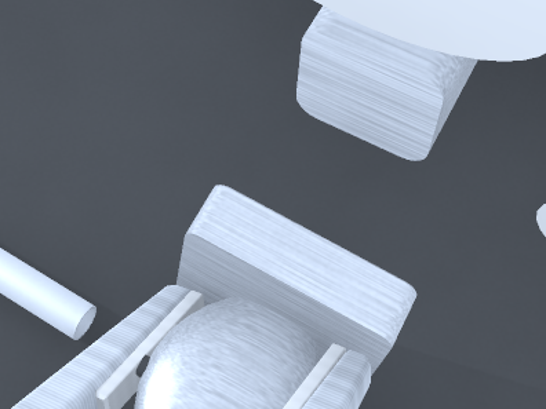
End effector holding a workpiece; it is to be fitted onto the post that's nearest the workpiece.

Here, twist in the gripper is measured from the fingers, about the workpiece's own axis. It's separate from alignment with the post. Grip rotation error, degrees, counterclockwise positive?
-24°

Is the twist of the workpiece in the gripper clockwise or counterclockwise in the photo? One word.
clockwise

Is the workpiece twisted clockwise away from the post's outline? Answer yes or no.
Yes

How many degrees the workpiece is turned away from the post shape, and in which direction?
7° clockwise

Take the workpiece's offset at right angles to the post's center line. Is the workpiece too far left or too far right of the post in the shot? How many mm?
Right, 5.0 mm

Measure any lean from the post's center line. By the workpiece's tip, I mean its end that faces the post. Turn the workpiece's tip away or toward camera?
away

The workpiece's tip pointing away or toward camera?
toward

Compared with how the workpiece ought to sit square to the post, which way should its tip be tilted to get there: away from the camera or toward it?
Away from the camera

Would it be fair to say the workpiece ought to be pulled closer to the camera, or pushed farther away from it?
pulled

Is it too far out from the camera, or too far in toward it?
Too far out from the camera, 8.8 mm.

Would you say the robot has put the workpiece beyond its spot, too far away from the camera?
Yes
